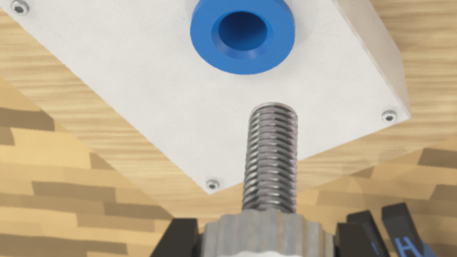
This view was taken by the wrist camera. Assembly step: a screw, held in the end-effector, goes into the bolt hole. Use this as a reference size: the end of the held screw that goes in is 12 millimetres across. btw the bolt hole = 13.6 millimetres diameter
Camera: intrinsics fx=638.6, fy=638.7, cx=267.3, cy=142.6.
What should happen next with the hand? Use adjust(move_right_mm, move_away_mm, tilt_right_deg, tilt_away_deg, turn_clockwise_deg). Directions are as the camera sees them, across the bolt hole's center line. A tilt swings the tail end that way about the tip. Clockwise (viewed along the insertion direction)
adjust(-9.0, 0.5, 1, -2, 0)
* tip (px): [273, 117]
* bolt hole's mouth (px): [242, 35]
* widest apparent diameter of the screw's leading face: 48 px
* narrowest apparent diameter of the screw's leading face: 32 px
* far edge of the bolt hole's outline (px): [241, 54]
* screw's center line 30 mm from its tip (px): [268, 224]
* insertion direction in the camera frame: [0.02, -0.74, 0.67]
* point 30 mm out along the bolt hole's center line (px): [236, 114]
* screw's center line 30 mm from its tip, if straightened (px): [271, 221]
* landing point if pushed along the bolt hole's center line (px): [275, 36]
